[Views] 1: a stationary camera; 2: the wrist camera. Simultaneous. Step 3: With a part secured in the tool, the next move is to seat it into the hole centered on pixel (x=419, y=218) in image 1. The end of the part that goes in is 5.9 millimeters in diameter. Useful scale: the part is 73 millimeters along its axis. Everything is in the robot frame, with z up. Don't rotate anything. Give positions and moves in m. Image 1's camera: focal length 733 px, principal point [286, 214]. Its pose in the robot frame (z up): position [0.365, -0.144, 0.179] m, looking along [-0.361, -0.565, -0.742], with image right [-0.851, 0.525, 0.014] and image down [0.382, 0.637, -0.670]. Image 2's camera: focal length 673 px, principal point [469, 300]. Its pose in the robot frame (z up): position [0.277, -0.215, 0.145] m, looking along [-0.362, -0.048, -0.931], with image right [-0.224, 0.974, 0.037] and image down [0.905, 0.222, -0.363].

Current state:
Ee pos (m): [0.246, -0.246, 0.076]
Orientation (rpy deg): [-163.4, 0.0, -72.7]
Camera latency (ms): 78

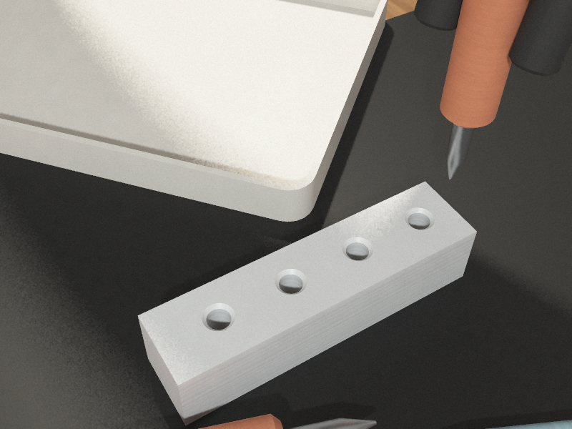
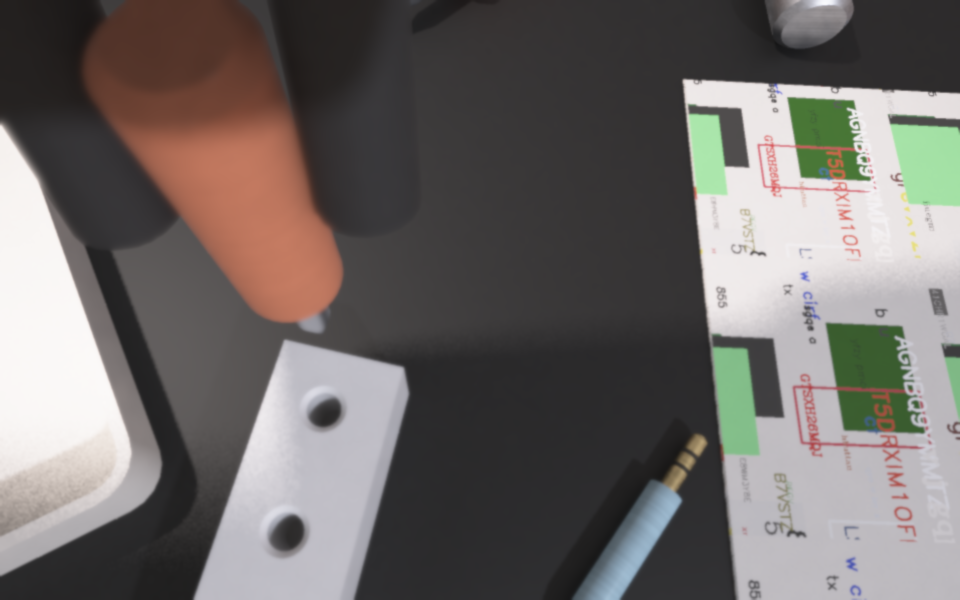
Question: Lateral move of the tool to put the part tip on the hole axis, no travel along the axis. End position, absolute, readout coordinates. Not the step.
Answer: [0.258, -0.243, 0.076]
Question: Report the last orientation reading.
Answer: [-163.4, 0.0, -72.7]
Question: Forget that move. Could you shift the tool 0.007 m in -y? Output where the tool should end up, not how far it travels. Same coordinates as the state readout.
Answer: [0.246, -0.253, 0.076]
